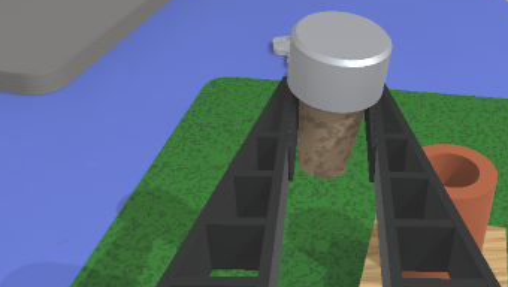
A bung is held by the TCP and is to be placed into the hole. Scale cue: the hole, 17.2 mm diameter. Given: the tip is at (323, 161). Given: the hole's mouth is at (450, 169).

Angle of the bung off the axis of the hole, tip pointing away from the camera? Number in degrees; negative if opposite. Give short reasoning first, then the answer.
If it were straight, the bung would be seen about 54° from end-on
It's seen about 48° from end-on
Its top leans 54 - 48 = 6° towards the camera, so its tip points away from the camera
Answer: 6
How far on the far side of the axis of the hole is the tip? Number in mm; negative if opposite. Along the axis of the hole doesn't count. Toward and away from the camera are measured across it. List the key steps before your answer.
Tip at (323, 161), hole at (450, 169)
Gap along the axis ≈ 13.7 mm
Pushed straight in, it lands at (323, 201)
Its miss has a component of 43.0 px towards the camera
Scale that way ≈ 2.15 px/mm
Offset = 43.0 / 2.15 = 20.0 mm
Answer: -20.0
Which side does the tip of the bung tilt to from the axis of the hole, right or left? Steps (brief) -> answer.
Tip at (323, 161)
30 mm back along its center line: (337, 65)
If it were straight, that would be at (323, 57)
The difference has a component of 16.1 px right
At about 4.28 px/mm, that's 16.1 / 4.28 = 3.8 mm
Its top leans asin(3.8 / 30) = 7° that way, so its tip points left
Answer: left
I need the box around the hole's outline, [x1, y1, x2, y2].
[422, 153, 479, 187]
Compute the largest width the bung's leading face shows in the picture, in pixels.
49
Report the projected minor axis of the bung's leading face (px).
33
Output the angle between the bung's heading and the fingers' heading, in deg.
84
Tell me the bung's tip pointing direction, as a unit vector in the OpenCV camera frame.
[-0.14, 0.75, 0.65]
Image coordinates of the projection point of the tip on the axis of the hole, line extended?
(456, 131)
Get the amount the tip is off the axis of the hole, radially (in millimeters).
41.0
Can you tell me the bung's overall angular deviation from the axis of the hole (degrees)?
9
